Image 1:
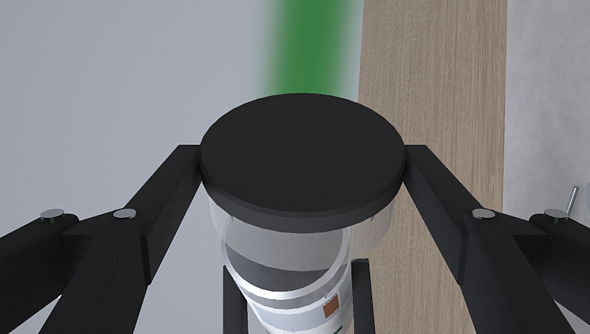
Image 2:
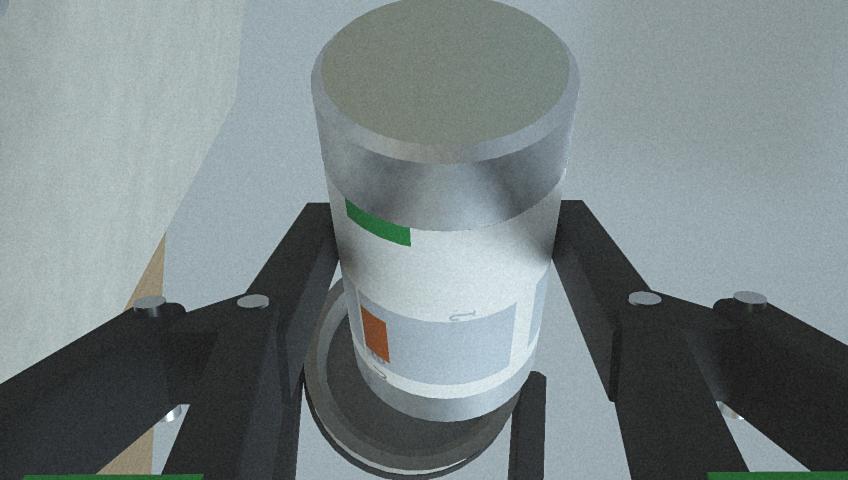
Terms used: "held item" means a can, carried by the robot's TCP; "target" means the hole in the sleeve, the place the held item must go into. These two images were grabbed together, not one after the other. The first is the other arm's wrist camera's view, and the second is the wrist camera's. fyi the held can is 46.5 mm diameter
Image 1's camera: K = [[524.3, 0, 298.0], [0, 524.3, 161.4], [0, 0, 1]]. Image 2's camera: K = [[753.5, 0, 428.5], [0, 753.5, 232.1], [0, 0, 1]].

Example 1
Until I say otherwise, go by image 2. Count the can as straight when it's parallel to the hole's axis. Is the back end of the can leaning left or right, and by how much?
Left, 5.5°
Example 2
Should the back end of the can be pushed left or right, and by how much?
Right, 5.5°
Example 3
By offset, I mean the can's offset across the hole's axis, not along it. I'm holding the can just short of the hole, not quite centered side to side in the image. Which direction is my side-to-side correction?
Leftward.
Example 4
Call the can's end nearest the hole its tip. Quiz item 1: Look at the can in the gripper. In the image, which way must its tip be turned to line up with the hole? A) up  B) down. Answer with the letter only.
A
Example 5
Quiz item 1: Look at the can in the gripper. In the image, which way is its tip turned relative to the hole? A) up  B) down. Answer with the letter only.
B
